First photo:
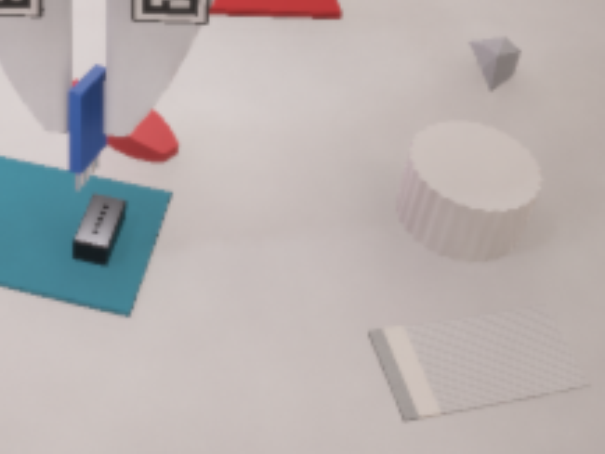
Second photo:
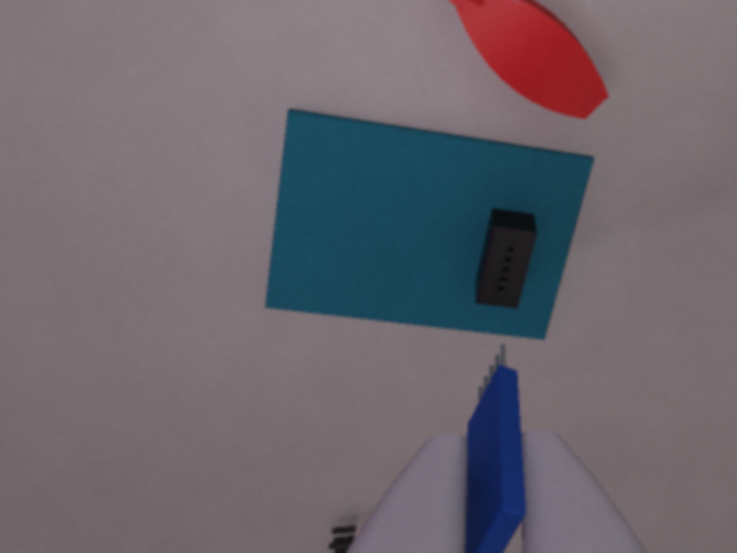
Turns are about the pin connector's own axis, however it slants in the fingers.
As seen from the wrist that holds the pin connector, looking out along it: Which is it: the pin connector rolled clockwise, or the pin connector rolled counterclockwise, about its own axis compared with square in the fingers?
clockwise
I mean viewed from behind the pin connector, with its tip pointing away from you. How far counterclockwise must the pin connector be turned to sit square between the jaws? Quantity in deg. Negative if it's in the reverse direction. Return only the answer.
+24
